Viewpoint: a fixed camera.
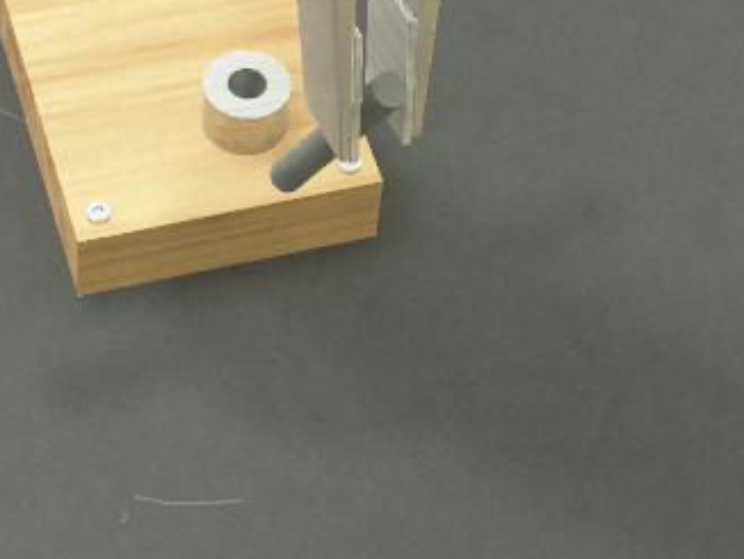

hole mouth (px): (247, 83)
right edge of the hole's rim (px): (267, 85)
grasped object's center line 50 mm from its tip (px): (376, 101)
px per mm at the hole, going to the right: 4.9
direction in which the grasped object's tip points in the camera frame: [-0.32, 0.30, 0.90]
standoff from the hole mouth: 5 mm
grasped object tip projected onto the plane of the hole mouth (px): (284, 191)
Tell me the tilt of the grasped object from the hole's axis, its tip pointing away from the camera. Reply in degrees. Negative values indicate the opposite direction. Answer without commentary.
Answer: 20
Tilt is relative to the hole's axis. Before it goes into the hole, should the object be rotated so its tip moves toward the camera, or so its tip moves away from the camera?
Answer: It should be rotated so its tip moves toward the camera.
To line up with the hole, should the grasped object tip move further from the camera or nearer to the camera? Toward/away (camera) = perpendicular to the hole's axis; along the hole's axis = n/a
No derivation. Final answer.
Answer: further
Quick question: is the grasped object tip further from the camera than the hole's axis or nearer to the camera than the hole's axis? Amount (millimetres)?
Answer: nearer, 27 mm
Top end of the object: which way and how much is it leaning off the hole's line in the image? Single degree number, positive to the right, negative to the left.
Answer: 17°
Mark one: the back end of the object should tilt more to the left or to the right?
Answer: left
